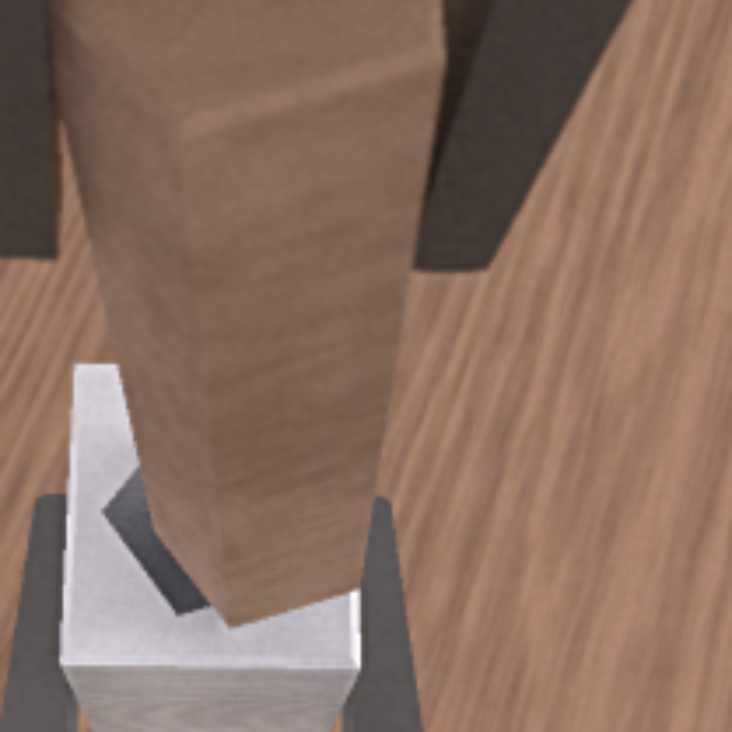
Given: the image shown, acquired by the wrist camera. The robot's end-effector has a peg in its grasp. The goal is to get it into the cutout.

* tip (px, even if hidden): (265, 532)
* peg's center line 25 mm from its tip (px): (263, 437)
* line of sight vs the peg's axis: 24°
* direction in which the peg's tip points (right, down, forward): [0.12, 0.39, 0.91]
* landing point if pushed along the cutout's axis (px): (264, 538)
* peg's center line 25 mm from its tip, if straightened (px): (275, 454)
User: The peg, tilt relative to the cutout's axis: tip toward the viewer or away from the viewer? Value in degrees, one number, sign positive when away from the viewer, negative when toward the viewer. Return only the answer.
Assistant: -4
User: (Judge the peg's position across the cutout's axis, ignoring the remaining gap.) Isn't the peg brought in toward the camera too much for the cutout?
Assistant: Yes
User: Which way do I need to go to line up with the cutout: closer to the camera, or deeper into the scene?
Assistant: Deeper into the scene.
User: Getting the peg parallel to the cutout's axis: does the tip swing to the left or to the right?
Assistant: left
